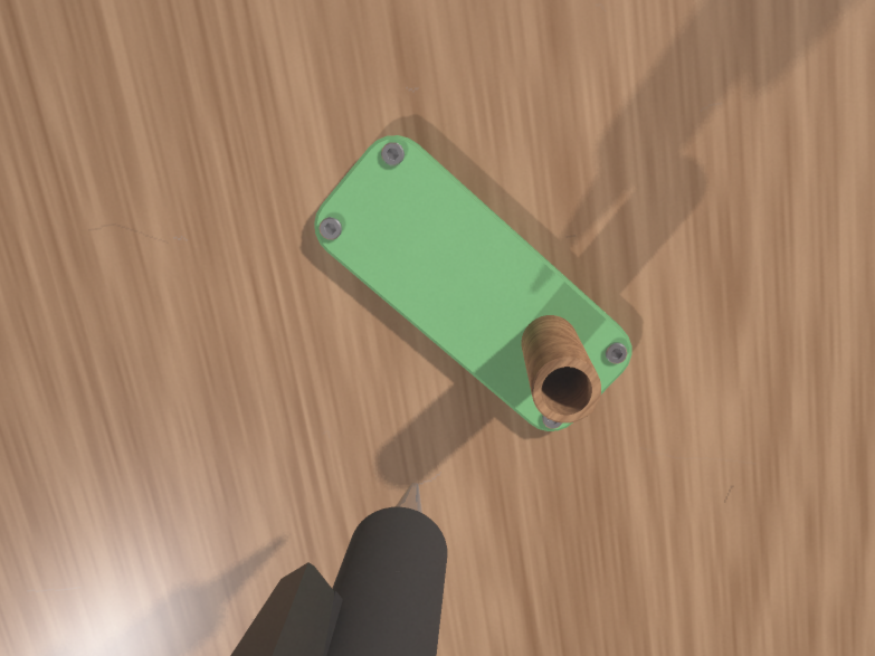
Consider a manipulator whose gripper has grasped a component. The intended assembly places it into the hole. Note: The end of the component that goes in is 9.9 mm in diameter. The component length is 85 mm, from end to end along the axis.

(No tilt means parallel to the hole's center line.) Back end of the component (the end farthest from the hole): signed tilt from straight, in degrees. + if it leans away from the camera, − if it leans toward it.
-3°
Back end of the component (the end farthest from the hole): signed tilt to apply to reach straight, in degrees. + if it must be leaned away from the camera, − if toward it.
3°
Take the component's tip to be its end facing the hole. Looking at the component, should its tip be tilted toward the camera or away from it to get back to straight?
toward
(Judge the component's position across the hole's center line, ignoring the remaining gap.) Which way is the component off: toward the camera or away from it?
Away from the camera, 19.6 mm.
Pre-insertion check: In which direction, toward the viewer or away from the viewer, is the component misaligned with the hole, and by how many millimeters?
Away from the viewer, 19.6 mm
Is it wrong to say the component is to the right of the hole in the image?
Yes
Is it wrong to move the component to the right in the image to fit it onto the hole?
No
